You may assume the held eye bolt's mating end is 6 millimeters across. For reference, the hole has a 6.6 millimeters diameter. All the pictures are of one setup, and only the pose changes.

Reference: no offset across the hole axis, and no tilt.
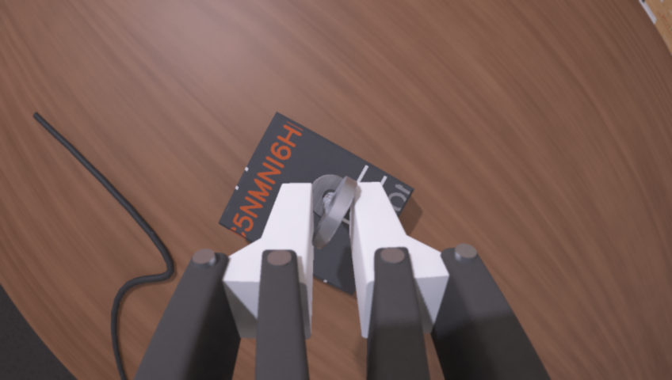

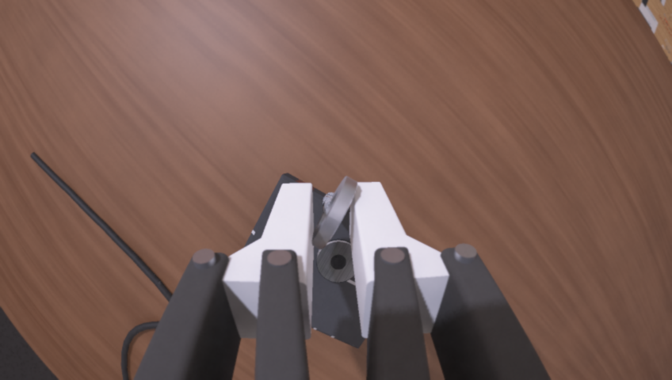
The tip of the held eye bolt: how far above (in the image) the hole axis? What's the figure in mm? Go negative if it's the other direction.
26.5

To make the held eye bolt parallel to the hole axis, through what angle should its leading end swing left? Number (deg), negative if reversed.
0

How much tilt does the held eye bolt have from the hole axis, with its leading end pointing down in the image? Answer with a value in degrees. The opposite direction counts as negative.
0

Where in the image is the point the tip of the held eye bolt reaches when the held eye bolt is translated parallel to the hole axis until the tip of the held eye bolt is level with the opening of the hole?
(330, 198)

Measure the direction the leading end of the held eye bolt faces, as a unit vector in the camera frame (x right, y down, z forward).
[-0.03, -0.08, 1.00]

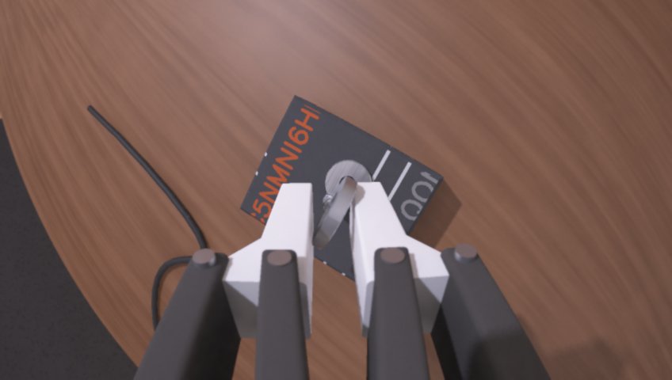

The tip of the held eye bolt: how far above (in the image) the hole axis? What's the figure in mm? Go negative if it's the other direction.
-5.7

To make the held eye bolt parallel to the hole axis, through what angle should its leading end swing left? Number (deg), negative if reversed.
-15

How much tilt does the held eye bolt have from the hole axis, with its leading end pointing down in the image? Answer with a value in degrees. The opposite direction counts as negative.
2

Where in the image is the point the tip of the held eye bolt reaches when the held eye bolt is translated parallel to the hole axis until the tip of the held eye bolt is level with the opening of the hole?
(333, 198)

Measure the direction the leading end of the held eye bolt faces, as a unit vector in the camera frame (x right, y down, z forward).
[-0.03, -0.08, 1.00]

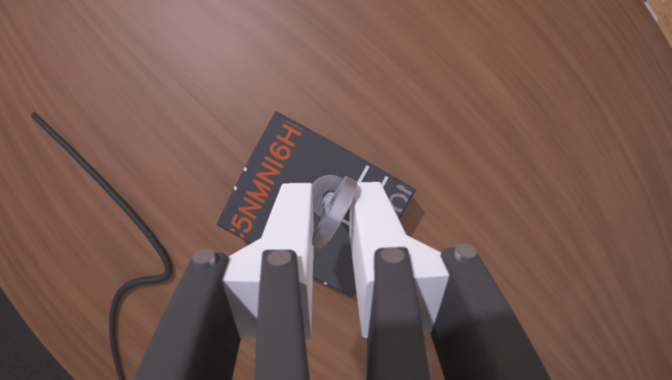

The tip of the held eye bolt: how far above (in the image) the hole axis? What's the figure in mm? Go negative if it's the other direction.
0.1

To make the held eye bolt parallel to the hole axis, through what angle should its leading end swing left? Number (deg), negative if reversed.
0

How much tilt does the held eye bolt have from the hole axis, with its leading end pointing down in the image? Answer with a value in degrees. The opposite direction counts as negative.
0

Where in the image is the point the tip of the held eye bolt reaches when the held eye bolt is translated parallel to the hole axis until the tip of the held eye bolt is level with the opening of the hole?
(330, 197)

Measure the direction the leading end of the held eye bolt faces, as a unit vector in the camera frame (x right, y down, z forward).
[-0.03, -0.08, 1.00]
